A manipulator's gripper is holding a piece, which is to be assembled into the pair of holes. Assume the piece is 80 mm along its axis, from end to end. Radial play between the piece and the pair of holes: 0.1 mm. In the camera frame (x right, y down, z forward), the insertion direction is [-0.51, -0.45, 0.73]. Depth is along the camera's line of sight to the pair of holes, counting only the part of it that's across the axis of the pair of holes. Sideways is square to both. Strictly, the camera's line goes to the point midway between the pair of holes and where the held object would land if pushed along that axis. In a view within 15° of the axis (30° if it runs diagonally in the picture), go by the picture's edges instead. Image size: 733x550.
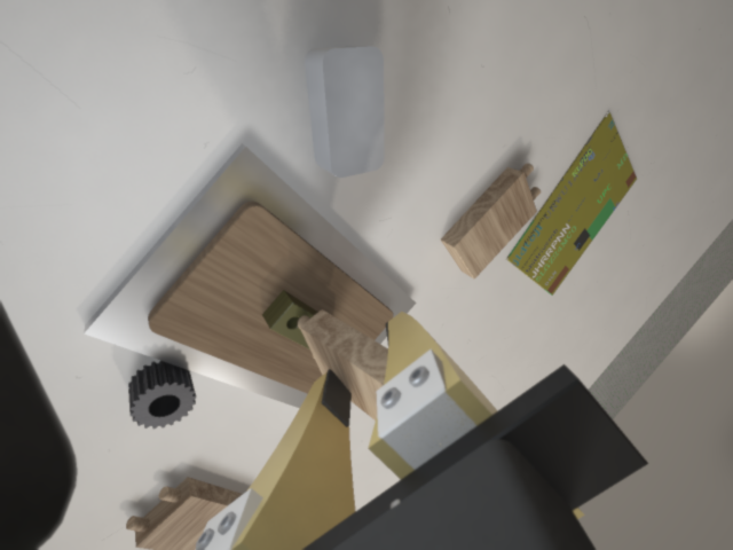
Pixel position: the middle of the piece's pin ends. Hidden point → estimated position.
[310, 337]
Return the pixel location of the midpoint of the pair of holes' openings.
[309, 331]
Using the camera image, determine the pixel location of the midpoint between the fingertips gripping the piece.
[368, 357]
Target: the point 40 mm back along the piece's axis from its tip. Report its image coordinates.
[362, 374]
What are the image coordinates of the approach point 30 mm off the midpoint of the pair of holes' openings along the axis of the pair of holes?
[335, 368]
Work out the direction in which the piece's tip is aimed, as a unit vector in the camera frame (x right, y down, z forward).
[-0.69, -0.30, 0.66]
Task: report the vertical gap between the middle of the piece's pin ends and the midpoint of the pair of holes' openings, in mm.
1.6 mm
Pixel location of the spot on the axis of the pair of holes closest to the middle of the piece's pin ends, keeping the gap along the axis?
[310, 333]
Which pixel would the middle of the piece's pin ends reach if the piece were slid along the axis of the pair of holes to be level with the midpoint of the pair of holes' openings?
[308, 335]
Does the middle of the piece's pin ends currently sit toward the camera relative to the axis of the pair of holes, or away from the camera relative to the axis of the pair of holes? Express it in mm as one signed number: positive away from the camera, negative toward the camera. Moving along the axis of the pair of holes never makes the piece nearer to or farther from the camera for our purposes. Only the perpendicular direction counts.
2.0
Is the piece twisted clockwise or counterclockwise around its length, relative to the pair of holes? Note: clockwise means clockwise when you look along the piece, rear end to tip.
Clockwise
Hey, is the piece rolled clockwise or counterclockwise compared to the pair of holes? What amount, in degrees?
Clockwise, 26°
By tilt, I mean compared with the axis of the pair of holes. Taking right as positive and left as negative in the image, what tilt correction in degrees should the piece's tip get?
14°
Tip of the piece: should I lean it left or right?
Right.
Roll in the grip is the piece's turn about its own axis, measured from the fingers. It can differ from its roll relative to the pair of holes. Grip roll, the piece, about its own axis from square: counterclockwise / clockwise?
Clockwise
